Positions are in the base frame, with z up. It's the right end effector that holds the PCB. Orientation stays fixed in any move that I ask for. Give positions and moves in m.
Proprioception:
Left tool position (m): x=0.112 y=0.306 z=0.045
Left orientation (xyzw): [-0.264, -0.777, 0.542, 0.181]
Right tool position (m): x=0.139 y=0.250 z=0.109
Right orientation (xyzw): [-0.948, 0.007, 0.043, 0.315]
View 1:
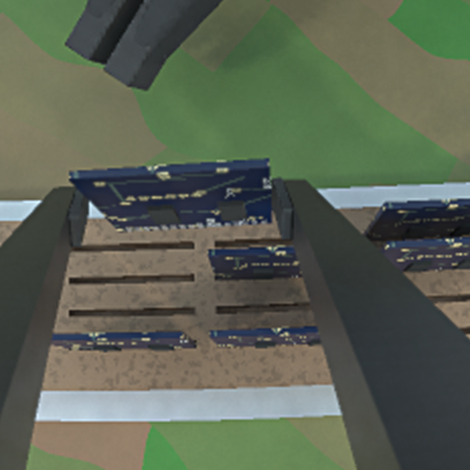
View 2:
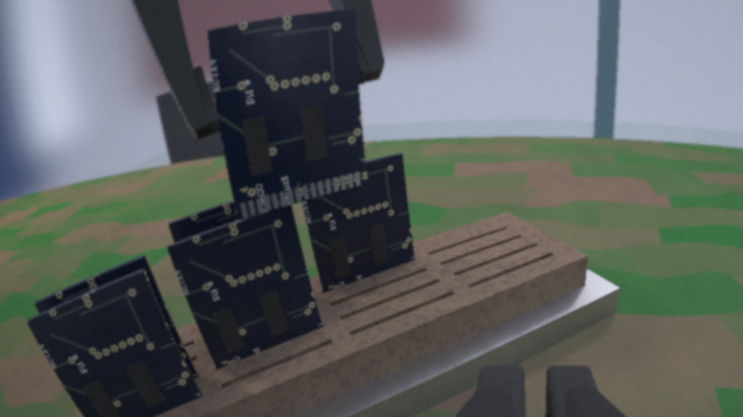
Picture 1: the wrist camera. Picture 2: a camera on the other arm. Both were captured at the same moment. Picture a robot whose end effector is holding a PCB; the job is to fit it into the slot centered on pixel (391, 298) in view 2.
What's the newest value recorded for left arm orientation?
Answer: [-0.264, -0.777, 0.542, 0.181]
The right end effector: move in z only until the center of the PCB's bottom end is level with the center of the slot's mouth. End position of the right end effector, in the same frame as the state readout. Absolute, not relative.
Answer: x=0.139 y=0.250 z=0.068
